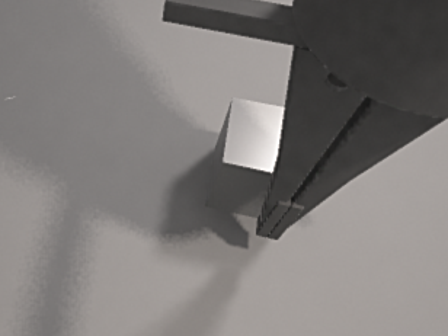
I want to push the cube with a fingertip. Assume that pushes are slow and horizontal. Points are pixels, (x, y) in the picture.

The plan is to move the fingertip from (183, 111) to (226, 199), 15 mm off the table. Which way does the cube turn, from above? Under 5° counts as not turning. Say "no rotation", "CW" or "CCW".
CCW
